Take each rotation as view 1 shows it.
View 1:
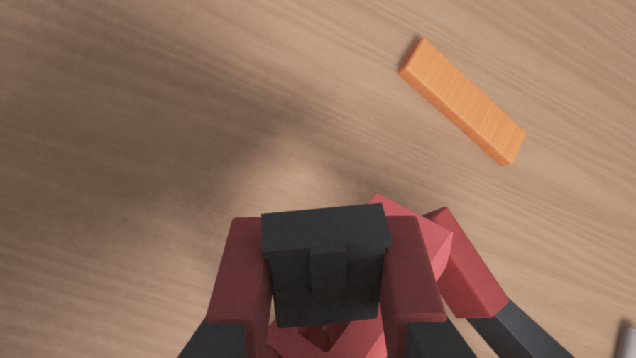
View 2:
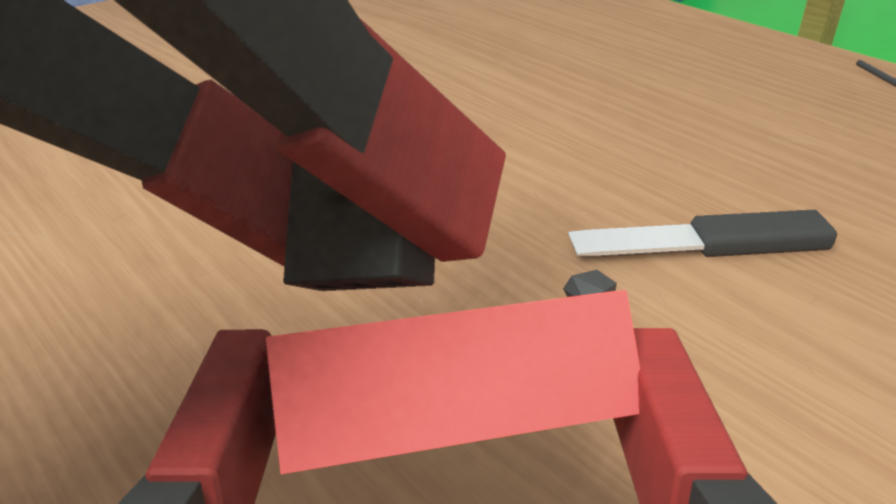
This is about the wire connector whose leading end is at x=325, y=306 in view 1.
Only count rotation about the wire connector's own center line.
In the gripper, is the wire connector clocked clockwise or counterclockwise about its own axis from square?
counterclockwise
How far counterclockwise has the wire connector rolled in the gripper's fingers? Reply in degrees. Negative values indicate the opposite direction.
6
